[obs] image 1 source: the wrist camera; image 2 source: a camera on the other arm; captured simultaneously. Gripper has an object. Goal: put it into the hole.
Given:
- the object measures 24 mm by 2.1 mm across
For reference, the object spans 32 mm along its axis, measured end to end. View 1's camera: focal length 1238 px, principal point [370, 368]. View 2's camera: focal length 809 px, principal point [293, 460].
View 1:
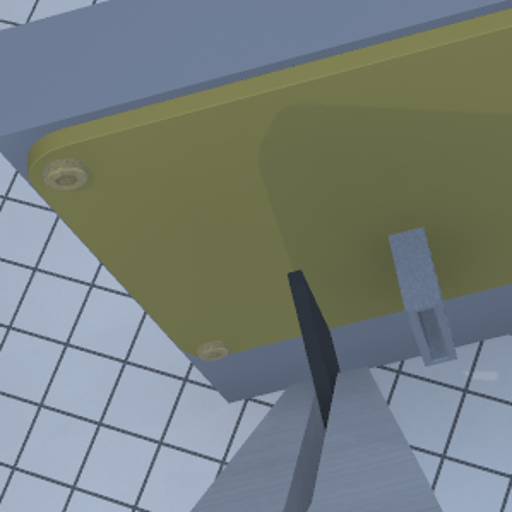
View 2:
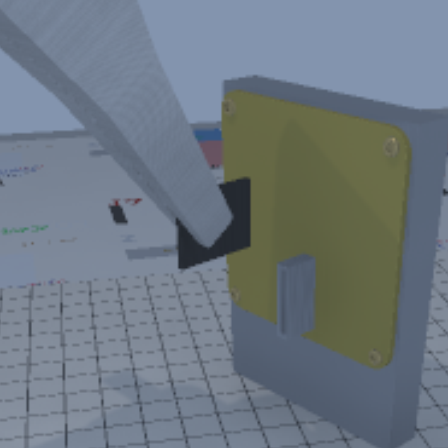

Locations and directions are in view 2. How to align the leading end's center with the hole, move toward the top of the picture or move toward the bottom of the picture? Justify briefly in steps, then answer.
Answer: Leading end at [248, 212], hole at [282, 302]
Gap along the axis ≈ 1.0 mm
Pushed straight in, it lands at [250, 211]
Its miss has a component of 96.0 px toward the top of the picture
Scale that way ≈ 2.91 px/mm
Offset = 96.0 / 2.91 = 33.0 mm
Answer: Down
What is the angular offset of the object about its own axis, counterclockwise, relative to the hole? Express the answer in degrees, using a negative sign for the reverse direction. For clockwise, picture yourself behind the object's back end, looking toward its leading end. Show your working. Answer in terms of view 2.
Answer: Across its leading end, its midline runs from [248, 245] to [248, 177]
Matched to the hole, that would run from [248, 246] to [248, 177]
So it's rolled about 1° clockwise
Answer: -1
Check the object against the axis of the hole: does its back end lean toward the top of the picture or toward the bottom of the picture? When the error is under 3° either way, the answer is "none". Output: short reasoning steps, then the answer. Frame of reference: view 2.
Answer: Leading end at [248, 212]
30 mm back along its center line: [183, 232]
If it were straight, that would be at [180, 232]
The difference has a component of 0.9 px toward the bottom of the picture
At about 3.2 px/mm, that's 0.9 / 3.2 = 0.3 mm
Its back end leans asin(0.3 / 30) = 1° that way, so its leading end points toward the top of the picture
Answer: none
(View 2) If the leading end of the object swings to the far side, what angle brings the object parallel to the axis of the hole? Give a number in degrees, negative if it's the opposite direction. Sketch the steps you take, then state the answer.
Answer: If it were straight, the object would be seen about 51° from end-on
It's seen about 48° from end-on
Its back end leans 51 - 48 = 3° to the near side, so its leading end points to the far side
Answer: -3
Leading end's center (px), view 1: [309, 303]
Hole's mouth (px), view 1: [433, 336]
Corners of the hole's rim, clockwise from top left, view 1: [416, 313], [432, 308], [447, 358], [433, 361]
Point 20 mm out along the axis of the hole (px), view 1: [459, 447]
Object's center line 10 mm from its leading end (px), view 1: [324, 363]
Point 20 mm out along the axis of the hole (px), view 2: [240, 319]
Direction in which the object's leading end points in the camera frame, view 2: [0.68, -0.41, 0.61]
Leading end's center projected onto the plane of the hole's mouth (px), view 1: [308, 297]
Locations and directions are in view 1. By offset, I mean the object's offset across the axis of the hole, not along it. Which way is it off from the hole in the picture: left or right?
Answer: Left
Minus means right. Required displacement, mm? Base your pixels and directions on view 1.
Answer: -18.0 mm
